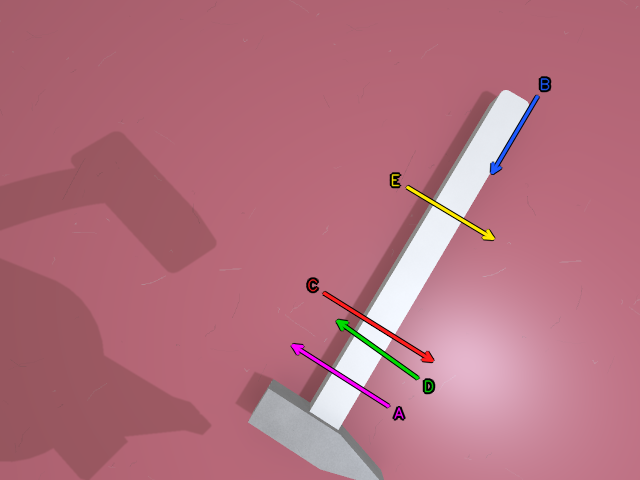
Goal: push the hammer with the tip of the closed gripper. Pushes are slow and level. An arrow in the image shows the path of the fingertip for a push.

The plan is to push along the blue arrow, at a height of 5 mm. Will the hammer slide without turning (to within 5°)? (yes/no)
yes
